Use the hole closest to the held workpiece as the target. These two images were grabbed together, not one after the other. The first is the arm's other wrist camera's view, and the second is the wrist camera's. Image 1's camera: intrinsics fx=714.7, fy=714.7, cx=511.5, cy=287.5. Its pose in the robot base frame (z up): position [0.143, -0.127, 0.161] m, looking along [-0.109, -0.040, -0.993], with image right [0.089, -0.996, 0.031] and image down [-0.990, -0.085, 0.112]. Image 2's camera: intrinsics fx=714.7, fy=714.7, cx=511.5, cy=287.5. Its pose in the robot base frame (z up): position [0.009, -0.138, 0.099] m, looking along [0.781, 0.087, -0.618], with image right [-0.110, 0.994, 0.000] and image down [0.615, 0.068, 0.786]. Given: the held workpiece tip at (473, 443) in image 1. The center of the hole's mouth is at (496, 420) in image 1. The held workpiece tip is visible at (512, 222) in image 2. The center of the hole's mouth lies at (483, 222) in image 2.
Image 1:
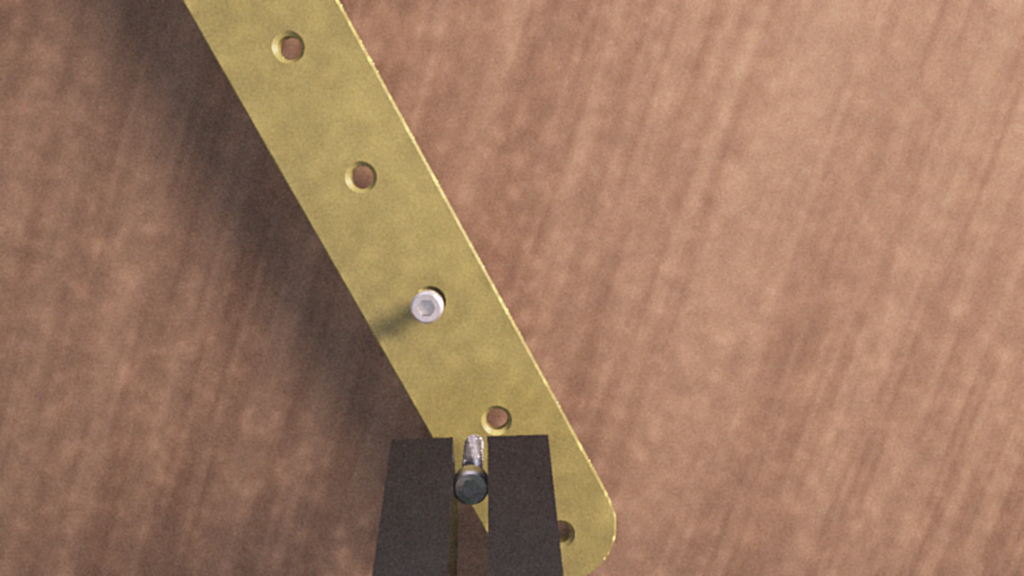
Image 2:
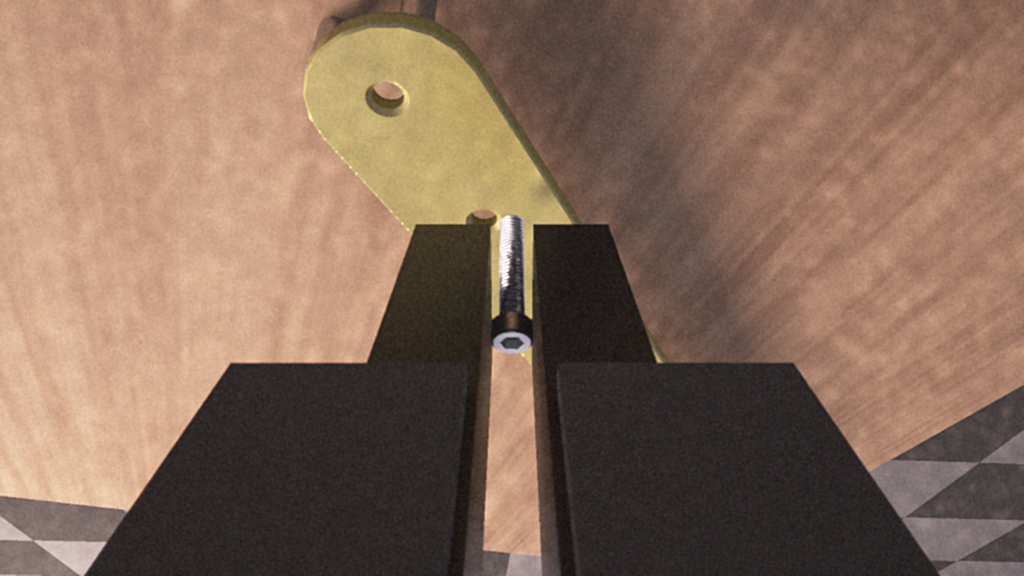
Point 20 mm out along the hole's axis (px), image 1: (497, 452)
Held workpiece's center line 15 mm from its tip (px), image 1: (472, 470)
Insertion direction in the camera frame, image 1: [-0.03, -0.11, 0.99]
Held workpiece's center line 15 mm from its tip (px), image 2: (512, 294)
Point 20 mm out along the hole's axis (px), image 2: (480, 316)
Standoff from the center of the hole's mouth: 0.34 cm
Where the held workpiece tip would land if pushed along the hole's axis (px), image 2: (512, 207)
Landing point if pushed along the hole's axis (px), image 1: (474, 438)
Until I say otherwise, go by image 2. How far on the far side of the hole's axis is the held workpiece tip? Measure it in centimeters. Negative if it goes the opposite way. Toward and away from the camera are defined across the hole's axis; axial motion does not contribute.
-0.38
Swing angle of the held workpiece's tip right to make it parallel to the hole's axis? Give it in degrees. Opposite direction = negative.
0
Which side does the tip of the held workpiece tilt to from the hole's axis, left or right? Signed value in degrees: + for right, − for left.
0
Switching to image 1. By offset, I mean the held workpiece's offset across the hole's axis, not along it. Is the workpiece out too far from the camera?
Yes
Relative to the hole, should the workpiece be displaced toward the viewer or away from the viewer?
Toward the viewer
